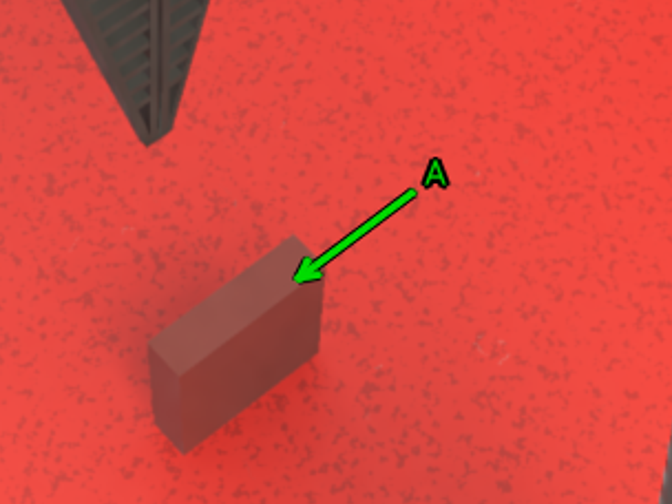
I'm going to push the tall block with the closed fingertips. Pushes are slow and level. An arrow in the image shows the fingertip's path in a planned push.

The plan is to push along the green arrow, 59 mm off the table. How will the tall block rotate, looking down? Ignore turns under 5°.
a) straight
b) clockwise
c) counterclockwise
a
